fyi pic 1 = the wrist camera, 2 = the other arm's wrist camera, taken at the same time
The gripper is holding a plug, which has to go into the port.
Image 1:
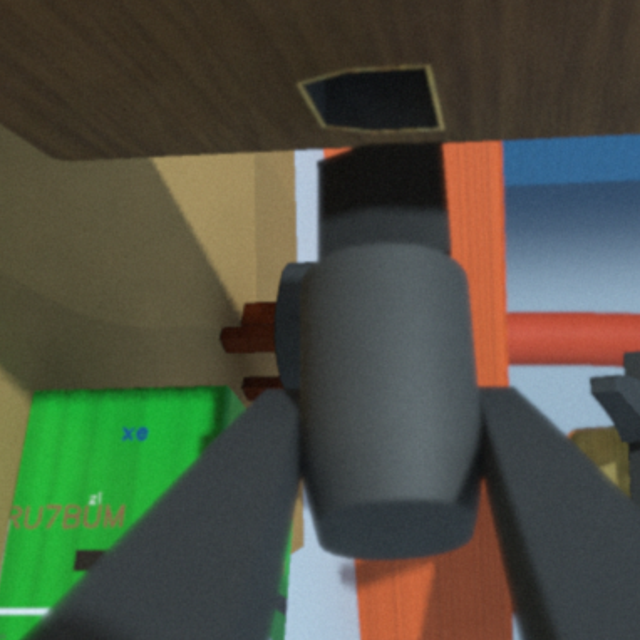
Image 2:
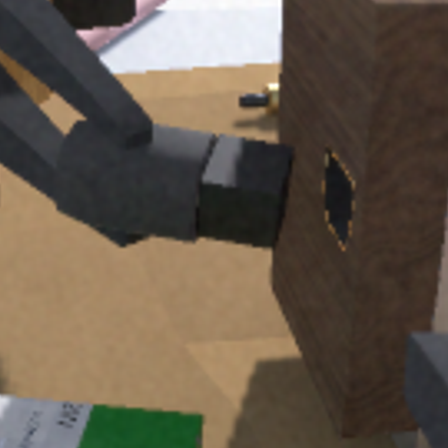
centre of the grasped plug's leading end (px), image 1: (380, 193)
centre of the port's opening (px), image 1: (373, 102)
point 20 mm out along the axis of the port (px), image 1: (375, 259)
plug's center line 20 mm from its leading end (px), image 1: (387, 330)
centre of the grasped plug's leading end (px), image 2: (284, 201)
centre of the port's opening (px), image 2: (337, 199)
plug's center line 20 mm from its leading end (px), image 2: (185, 184)
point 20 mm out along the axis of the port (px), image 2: (240, 205)
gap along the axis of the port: 11.3 mm
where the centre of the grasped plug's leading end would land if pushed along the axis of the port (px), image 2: (339, 198)
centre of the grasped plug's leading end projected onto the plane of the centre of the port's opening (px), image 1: (379, 105)
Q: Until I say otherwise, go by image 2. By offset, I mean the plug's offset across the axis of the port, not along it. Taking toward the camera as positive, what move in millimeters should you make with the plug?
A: -1.0 mm
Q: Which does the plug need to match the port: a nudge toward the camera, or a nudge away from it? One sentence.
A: It needs a nudge away from the camera.
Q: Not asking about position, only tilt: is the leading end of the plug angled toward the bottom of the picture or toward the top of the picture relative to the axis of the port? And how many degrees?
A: 13° down
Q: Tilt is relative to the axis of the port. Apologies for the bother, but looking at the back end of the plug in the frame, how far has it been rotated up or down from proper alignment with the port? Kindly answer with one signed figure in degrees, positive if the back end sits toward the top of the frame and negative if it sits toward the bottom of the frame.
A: +13°
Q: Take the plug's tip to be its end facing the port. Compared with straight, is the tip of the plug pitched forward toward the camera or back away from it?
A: The tip is pitched forward toward the camera.
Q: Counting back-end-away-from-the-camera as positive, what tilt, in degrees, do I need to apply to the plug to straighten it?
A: -17 degrees
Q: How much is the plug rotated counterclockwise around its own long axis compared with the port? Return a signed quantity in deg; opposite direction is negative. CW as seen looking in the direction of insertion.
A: -8
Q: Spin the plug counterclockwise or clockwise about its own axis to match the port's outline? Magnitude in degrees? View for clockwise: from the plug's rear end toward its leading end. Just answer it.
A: 8° counterclockwise
